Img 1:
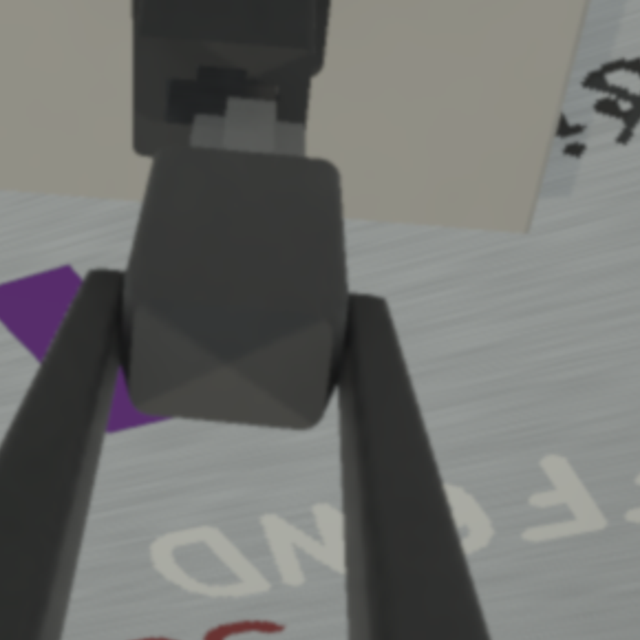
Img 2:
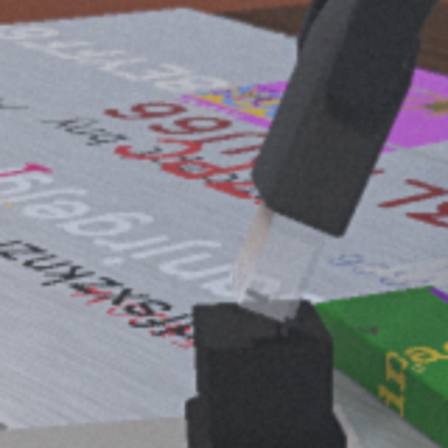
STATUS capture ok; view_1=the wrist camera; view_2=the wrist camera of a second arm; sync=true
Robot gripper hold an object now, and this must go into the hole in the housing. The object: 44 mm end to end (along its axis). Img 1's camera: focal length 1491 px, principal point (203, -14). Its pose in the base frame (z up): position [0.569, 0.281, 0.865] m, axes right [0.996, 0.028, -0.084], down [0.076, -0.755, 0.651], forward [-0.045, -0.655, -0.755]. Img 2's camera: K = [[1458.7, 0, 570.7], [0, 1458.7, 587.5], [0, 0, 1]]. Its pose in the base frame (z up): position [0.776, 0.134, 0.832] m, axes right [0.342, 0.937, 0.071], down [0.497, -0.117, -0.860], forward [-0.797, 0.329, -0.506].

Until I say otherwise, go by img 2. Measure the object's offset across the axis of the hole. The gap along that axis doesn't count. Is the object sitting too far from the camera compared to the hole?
No
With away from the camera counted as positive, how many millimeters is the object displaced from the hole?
-3.5 mm
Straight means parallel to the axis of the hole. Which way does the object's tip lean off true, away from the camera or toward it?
Toward
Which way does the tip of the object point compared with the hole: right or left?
Left
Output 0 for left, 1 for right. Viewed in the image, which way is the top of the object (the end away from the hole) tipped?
1
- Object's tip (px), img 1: (247, 147)
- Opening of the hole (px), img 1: (220, 104)
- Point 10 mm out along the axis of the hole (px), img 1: (212, 174)
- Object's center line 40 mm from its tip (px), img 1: (231, 338)
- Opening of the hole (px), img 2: (260, 322)
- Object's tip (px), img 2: (254, 301)
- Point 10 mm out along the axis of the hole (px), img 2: (258, 258)
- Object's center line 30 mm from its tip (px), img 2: (336, 110)
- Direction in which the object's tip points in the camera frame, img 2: [-0.46, 0.83, 0.33]
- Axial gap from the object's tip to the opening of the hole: 4.6 mm
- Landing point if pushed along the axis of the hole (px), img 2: (255, 331)
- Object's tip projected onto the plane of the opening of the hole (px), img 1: (250, 116)
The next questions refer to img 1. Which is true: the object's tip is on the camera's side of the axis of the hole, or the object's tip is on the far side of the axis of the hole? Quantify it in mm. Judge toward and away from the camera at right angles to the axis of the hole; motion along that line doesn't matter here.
Far side, 1.2 mm
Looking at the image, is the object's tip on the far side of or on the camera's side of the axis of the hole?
Far side
